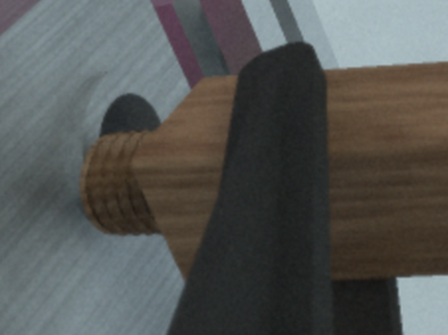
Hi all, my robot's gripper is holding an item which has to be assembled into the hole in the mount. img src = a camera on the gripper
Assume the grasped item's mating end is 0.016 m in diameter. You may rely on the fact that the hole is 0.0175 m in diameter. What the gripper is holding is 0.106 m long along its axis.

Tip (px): (111, 183)
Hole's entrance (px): (133, 147)
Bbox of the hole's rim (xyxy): [99, 93, 166, 202]
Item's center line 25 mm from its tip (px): (242, 176)
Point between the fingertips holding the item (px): (316, 138)
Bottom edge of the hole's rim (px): (138, 201)
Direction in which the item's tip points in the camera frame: [-0.84, 0.17, 0.51]
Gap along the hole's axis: 1 mm
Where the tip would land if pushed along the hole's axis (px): (106, 184)
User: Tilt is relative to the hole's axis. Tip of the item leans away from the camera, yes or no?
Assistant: Yes
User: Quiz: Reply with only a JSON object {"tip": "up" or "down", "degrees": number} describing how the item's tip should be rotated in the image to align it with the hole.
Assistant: {"tip": "down", "degrees": 2}
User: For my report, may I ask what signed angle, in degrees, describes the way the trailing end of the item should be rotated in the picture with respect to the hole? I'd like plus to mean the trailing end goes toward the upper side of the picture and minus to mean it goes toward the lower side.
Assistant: +2°
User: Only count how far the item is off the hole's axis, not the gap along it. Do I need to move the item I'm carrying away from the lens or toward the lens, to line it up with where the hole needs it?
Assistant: I need to move it away from the lens.
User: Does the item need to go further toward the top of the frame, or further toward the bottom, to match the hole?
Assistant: Further toward the top
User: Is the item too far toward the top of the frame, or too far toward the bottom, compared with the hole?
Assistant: Too far toward the bottom
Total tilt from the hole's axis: 3°
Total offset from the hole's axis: 9 mm
